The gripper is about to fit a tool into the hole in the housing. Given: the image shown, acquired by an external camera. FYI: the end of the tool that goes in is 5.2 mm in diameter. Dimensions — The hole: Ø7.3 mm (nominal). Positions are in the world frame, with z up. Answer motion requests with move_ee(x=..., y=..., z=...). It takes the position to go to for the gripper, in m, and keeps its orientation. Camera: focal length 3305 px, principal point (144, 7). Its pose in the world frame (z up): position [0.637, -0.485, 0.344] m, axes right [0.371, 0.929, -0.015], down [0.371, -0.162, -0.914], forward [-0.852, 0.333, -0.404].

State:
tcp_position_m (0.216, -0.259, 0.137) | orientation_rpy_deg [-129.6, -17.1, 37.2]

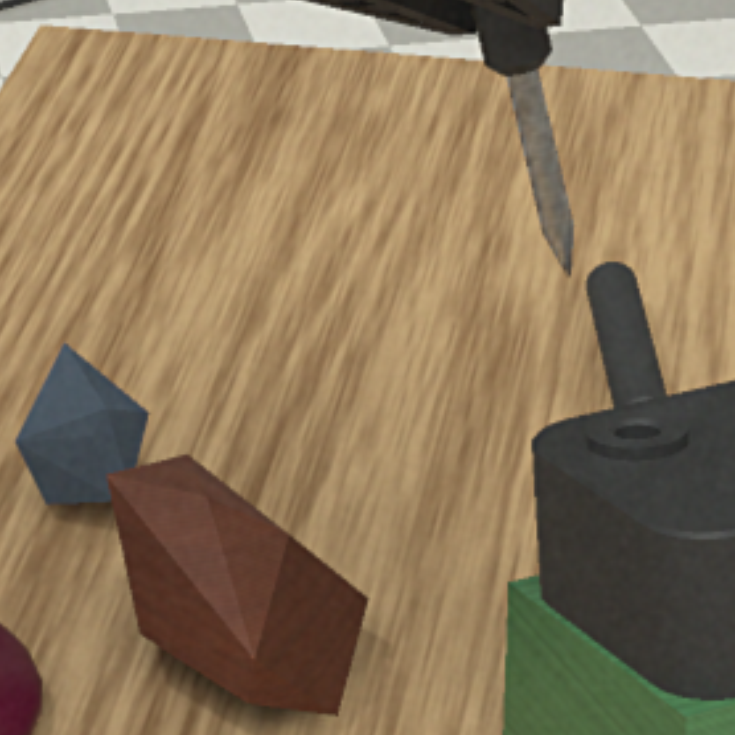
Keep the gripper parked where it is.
move_ee(x=0.216, y=-0.259, z=0.137)

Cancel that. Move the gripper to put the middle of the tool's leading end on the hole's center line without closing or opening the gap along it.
move_ee(x=0.228, y=-0.255, z=0.139)
